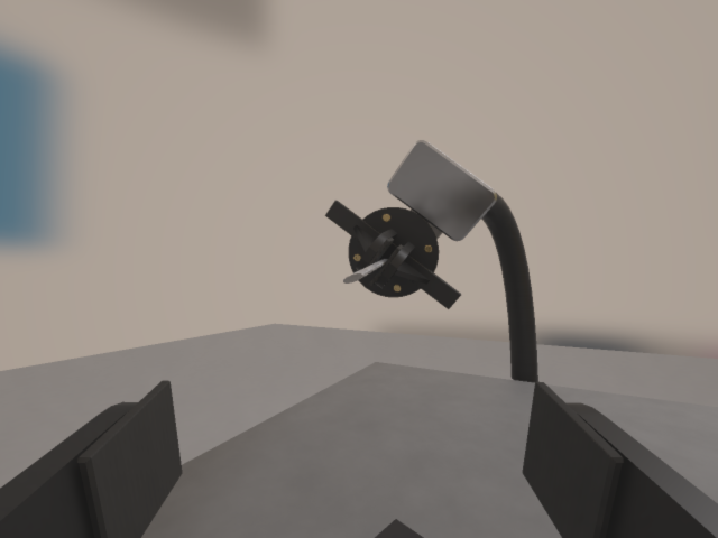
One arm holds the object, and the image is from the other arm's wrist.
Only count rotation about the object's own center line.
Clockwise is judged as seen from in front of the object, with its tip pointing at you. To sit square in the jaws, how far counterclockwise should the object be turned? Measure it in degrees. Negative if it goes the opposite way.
31.7
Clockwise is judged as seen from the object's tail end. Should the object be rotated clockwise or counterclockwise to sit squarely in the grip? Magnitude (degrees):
clockwise, 31.7 degrees
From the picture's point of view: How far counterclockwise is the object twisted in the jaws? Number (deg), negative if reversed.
-31.7
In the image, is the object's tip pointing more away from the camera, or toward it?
toward
